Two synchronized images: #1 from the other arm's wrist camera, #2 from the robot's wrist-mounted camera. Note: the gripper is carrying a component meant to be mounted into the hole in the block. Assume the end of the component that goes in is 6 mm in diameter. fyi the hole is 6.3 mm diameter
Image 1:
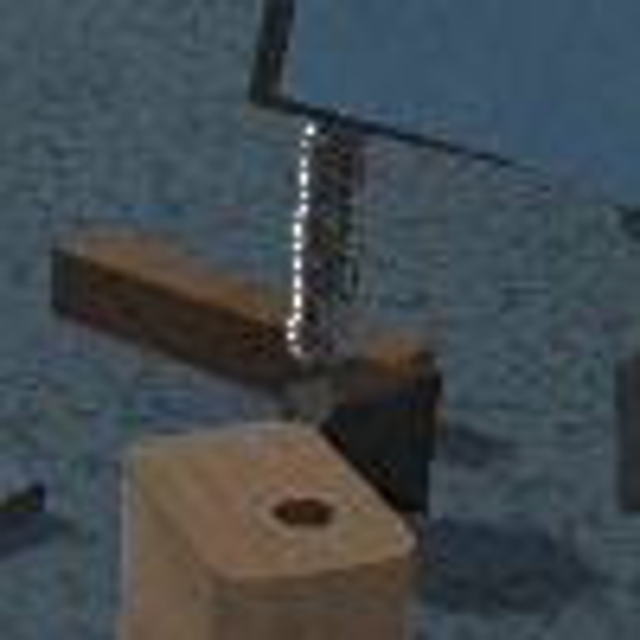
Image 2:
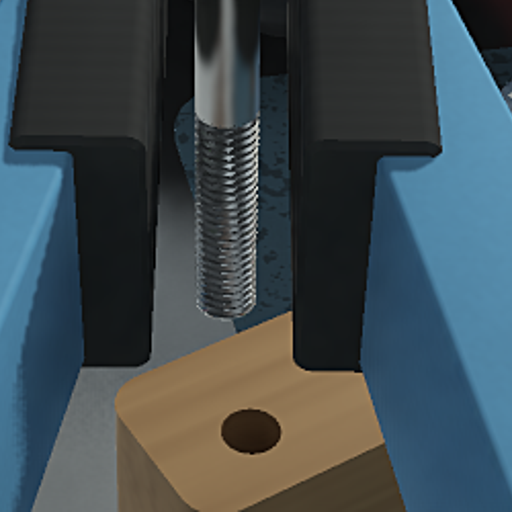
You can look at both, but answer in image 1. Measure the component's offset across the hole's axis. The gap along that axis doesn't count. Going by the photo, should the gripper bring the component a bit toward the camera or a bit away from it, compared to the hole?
A bit away from the camera, 3 mm.
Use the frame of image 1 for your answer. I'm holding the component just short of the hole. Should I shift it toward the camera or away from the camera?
I should shift it away from the camera.
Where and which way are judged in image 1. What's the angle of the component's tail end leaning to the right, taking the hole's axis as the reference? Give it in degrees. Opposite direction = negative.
0
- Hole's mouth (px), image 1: (305, 513)
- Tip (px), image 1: (321, 350)
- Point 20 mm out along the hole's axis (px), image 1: (318, 323)
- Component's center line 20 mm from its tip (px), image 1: (336, 141)
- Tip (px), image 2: (225, 300)
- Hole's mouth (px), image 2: (251, 431)
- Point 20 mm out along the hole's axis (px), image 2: (255, 286)
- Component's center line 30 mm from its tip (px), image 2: (227, 50)
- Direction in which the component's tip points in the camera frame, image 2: [0.01, 0.84, 0.54]
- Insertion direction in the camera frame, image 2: [0.00, 0.84, 0.54]
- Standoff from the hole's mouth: 19 mm
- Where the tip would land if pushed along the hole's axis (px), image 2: (223, 436)
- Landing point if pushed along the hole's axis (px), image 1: (308, 527)
